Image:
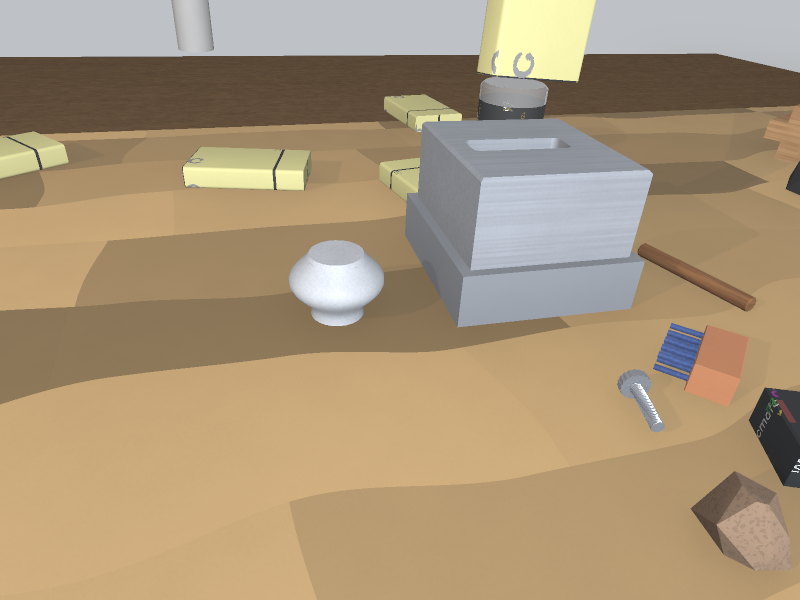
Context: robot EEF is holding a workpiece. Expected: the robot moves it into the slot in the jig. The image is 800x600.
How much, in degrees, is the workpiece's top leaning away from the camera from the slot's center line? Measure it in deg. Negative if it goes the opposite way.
7

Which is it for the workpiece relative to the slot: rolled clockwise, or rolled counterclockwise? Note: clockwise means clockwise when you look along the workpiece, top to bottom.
counterclockwise

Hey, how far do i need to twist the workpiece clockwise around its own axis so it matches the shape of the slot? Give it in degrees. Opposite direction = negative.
12

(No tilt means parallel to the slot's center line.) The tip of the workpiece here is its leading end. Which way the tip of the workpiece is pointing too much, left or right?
It points too much to the left.

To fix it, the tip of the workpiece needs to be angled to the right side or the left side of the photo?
It needs to be angled to the right side.

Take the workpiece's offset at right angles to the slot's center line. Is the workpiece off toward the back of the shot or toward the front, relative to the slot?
Toward the front

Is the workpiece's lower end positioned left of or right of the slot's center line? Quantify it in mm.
0.1 mm right

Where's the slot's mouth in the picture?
[517, 144]

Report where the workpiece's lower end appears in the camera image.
[528, 78]

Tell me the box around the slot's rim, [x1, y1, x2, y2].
[463, 137, 573, 151]

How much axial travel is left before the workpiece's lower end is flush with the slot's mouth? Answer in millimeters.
24.4 mm

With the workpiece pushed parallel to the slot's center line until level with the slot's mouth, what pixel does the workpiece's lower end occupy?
[517, 145]

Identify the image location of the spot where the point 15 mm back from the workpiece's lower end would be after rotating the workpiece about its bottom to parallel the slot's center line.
[535, 32]
